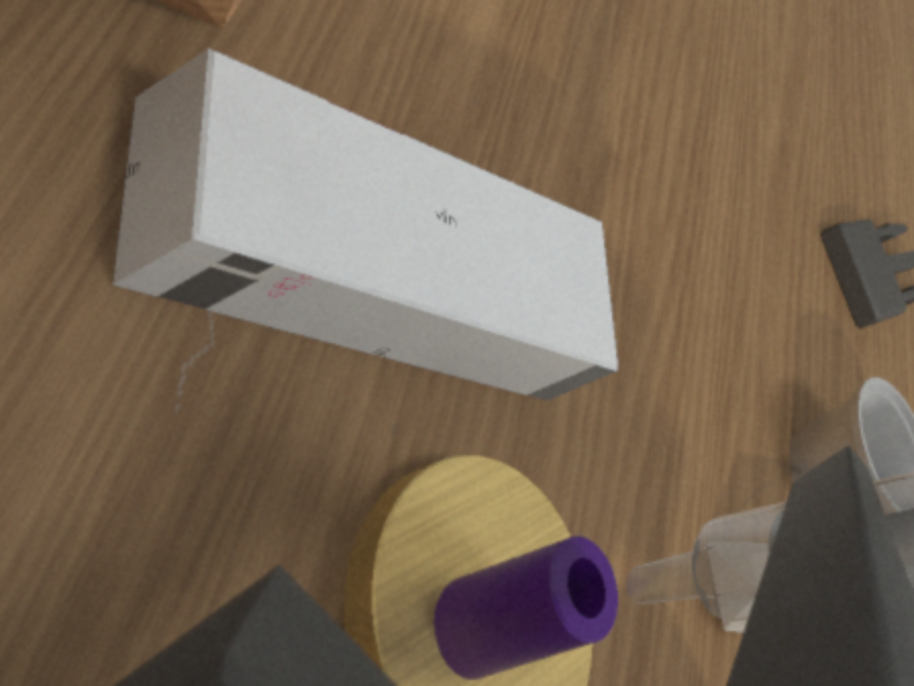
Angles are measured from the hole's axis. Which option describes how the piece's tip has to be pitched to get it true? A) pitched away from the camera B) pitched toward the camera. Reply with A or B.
B
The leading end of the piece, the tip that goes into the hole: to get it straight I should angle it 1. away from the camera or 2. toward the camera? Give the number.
2
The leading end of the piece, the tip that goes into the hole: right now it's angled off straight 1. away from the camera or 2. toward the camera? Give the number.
1
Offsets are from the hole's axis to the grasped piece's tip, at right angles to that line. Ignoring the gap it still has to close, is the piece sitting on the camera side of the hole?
No
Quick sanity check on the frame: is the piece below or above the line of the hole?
Below
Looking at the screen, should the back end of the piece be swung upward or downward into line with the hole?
upward
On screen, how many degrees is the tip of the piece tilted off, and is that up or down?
4°, up
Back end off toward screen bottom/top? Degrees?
Toward screen bottom, 4°
